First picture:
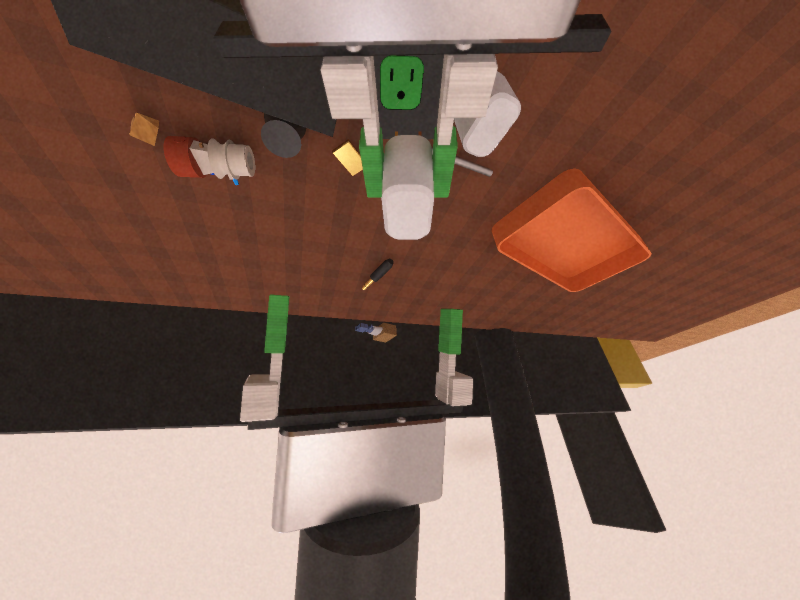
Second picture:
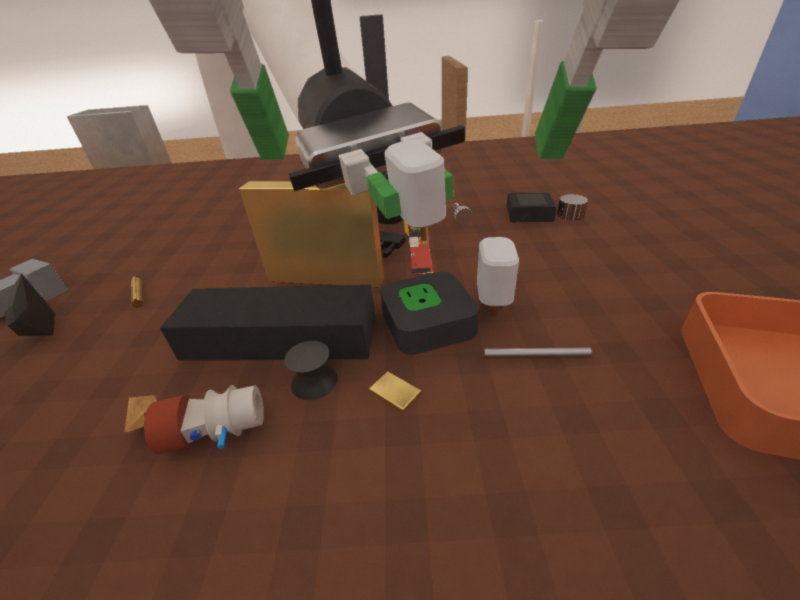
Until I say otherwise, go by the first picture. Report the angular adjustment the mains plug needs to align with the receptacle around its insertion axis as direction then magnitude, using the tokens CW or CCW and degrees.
CW 4
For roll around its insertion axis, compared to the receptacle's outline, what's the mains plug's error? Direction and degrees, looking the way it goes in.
Counterclockwise 4°
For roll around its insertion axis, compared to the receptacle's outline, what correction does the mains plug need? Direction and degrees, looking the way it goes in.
Clockwise 4°
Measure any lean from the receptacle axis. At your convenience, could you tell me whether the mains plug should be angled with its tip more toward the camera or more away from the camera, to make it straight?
Away
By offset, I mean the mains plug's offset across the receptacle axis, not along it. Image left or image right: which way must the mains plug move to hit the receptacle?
Image right
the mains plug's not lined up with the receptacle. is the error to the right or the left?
to the left
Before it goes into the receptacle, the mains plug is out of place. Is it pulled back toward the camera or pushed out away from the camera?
Pushed out
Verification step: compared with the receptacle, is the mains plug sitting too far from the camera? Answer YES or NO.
YES
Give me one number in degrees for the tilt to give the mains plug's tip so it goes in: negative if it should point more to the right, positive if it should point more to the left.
+7°
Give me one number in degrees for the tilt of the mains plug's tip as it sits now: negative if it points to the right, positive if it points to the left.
-7°
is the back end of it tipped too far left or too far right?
left
